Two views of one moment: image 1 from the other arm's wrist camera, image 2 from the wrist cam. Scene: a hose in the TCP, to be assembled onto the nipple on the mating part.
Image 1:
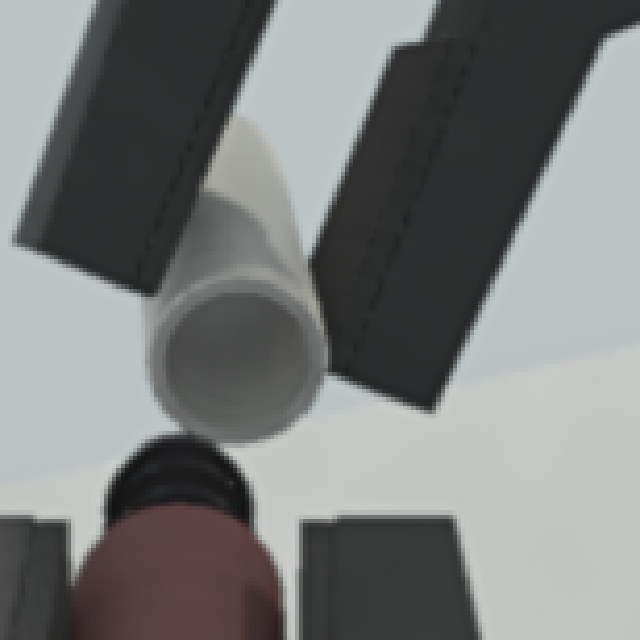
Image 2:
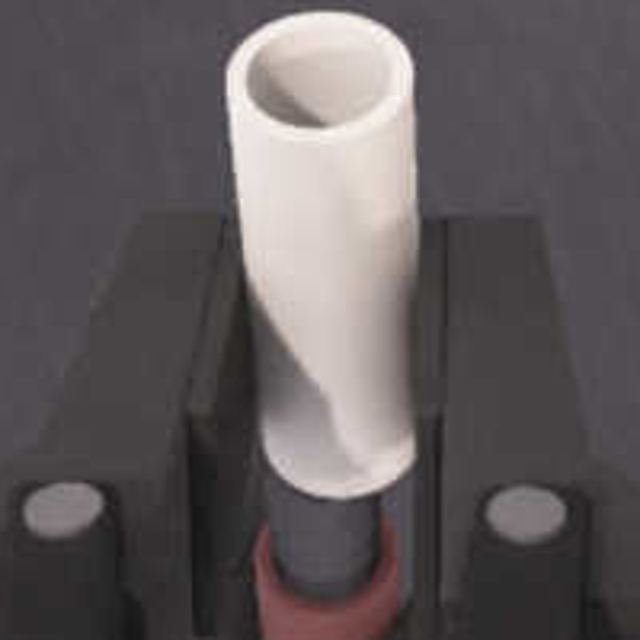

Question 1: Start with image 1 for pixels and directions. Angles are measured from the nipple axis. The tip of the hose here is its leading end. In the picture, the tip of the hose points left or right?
right
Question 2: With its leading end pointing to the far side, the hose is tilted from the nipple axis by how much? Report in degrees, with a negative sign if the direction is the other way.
-3
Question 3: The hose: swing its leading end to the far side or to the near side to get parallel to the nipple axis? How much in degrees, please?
3° to the far side
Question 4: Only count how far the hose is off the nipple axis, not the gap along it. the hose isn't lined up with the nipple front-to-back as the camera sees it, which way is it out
forward, toward the camera
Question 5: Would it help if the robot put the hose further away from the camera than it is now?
Yes
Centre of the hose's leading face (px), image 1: (237, 361)
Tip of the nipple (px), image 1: (179, 485)
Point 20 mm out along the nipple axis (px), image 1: (180, 357)
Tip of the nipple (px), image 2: (321, 462)
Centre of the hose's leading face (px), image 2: (343, 430)
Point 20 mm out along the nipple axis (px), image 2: (314, 324)
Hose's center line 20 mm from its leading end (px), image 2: (332, 266)
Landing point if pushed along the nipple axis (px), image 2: (347, 511)
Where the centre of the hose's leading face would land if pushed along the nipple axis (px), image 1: (241, 440)
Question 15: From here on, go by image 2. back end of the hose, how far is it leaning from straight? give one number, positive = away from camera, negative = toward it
+4°
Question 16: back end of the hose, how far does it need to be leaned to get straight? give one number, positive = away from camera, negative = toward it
-4°
